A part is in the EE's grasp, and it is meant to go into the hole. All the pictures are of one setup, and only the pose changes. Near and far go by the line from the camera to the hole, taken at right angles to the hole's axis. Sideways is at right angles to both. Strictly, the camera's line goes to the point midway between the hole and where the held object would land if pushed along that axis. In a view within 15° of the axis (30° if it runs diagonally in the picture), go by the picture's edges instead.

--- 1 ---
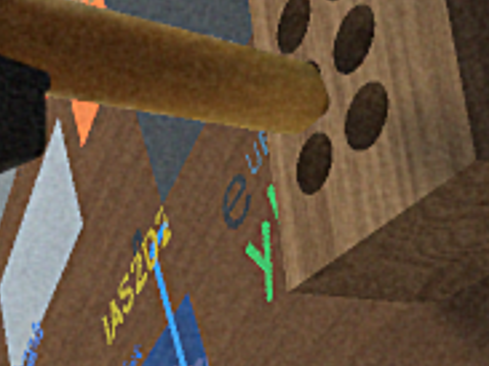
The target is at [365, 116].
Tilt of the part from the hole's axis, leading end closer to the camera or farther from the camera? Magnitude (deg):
farther, 20.6 degrees
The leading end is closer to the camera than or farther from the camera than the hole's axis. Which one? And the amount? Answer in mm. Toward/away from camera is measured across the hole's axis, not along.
closer, 1 mm
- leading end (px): [318, 103]
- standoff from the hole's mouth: 10 mm

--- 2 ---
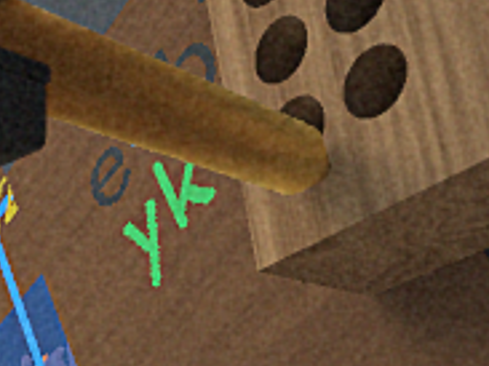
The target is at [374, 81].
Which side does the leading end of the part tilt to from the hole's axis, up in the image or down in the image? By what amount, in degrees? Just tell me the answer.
0.0 degrees
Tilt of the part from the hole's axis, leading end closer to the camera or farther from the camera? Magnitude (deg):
0.0 degrees
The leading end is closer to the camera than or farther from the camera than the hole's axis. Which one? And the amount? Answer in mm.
farther, 2 mm
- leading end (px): [319, 168]
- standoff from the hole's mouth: 0 mm

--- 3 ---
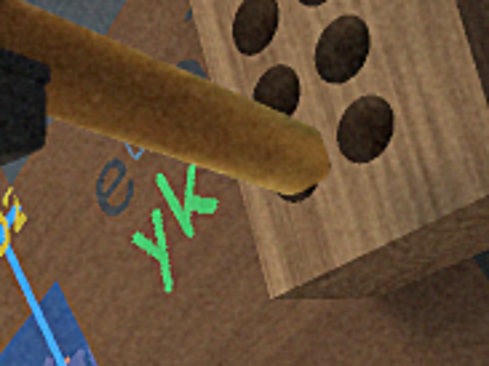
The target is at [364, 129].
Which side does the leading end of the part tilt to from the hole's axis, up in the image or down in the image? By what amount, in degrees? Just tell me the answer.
down, 6.2 degrees
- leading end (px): [319, 168]
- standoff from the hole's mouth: 12 mm

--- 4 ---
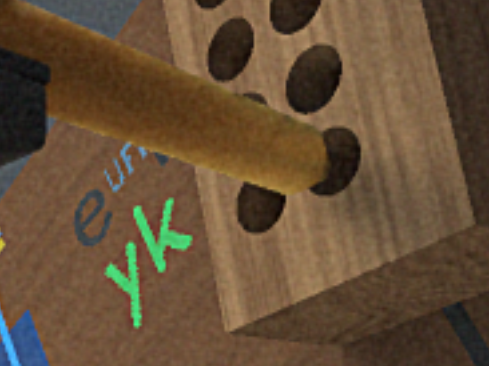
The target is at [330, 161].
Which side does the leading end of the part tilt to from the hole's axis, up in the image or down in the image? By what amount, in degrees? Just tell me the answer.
down, 0.6 degrees
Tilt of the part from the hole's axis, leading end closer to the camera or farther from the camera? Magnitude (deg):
closer, 0.4 degrees
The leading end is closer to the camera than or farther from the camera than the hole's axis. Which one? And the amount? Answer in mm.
0 mm
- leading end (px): [319, 168]
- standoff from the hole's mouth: 1 mm
